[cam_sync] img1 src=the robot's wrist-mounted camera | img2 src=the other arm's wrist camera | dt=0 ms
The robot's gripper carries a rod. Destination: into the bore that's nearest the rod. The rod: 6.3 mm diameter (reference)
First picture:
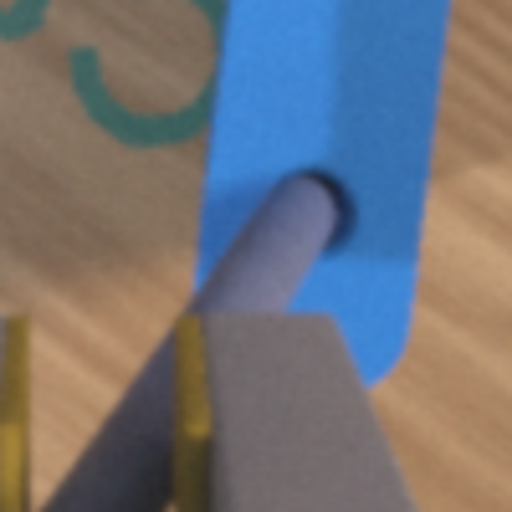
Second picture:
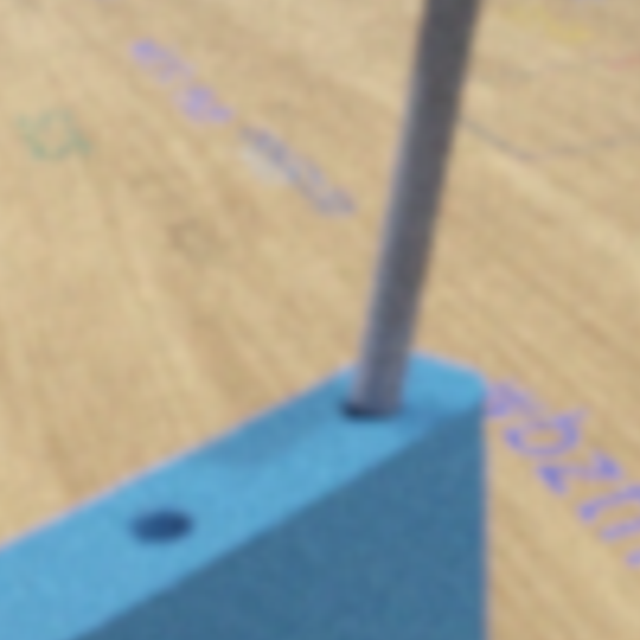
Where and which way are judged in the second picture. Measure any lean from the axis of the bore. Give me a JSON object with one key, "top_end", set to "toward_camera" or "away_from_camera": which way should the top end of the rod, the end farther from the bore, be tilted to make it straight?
{"top_end": "away_from_camera"}
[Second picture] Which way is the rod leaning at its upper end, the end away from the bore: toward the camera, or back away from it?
Toward the camera
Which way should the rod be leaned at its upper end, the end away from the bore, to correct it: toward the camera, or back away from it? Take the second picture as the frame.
Back away from it
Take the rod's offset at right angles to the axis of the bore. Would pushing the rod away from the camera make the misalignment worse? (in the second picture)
No
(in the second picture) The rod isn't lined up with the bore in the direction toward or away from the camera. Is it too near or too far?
Too near
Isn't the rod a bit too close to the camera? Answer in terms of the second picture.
Yes
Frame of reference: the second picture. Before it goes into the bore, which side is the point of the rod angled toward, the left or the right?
It's angled toward the left.
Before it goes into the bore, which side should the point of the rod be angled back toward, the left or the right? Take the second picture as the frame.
It should be angled back toward the right.
